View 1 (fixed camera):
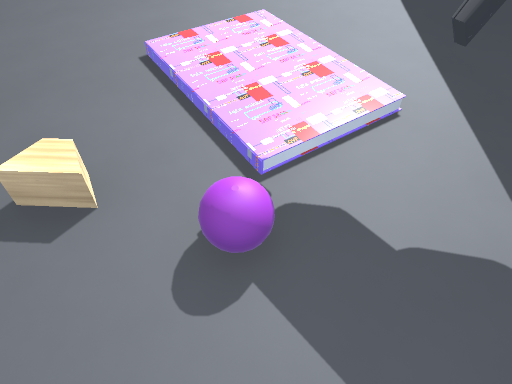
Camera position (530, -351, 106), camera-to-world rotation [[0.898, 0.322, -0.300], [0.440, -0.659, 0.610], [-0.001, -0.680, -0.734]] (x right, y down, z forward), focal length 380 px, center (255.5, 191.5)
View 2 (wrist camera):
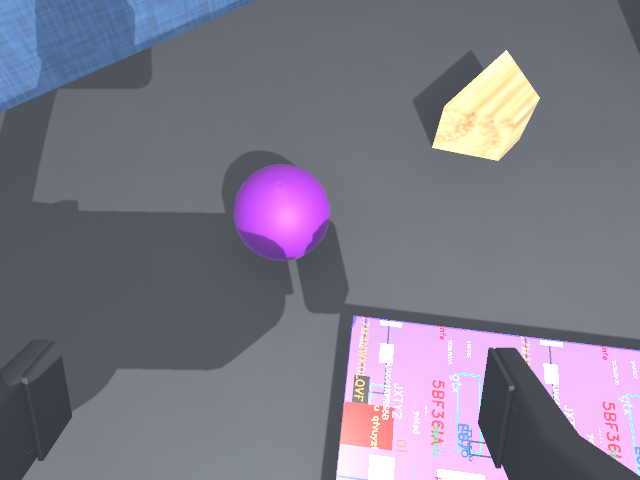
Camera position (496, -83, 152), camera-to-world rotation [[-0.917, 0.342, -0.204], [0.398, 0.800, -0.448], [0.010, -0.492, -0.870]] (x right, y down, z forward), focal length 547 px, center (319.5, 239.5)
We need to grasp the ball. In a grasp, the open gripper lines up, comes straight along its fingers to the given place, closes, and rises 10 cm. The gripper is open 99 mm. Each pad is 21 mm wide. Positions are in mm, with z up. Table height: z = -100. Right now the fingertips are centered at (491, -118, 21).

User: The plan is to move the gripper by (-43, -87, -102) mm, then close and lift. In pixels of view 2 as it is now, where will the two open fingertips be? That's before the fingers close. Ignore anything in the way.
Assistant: (203, 237) and (406, 241)

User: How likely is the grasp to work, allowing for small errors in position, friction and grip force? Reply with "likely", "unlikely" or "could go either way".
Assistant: could go either way

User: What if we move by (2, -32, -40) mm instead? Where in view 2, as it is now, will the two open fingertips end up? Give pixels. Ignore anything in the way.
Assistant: (89, 326) and (391, 331)

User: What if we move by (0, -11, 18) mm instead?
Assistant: (23, 308) and (476, 316)
